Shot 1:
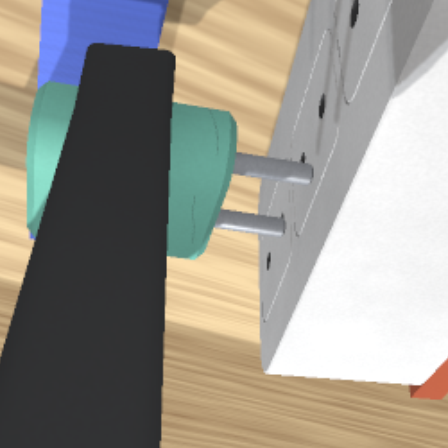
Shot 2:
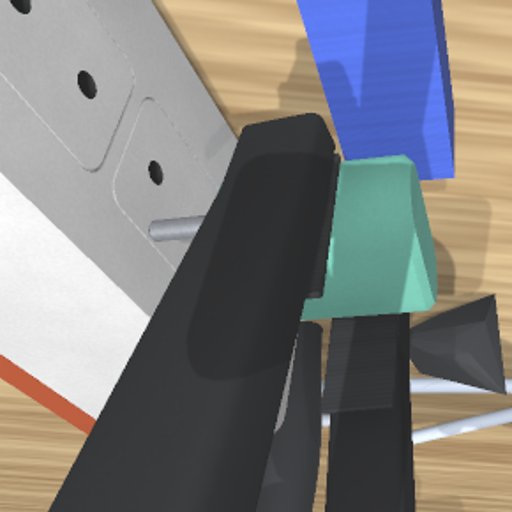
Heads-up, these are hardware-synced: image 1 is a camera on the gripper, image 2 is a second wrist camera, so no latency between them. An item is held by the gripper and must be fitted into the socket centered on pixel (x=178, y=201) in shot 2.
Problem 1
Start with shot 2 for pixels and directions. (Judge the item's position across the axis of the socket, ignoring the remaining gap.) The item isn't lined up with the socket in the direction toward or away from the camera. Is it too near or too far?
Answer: Too near

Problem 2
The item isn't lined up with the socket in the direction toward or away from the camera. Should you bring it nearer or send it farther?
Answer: Farther

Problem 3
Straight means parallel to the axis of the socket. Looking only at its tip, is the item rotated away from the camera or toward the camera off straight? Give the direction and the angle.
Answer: Toward the camera, 4°

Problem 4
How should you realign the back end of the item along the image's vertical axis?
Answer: Tilt it up

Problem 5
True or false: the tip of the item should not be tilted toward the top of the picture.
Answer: True

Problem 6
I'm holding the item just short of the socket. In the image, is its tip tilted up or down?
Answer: Up

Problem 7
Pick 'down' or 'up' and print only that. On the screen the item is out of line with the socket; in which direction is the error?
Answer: down
